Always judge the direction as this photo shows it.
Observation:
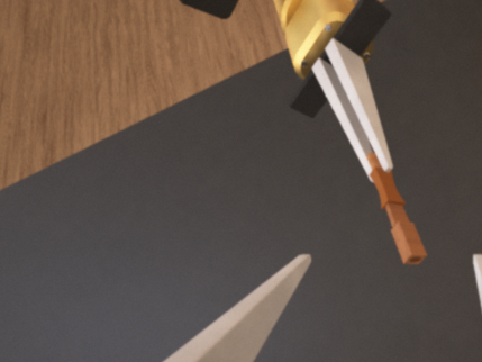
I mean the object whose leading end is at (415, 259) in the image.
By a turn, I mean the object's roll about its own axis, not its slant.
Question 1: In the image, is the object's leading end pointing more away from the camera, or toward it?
toward

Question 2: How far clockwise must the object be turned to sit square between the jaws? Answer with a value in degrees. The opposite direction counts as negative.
10.6
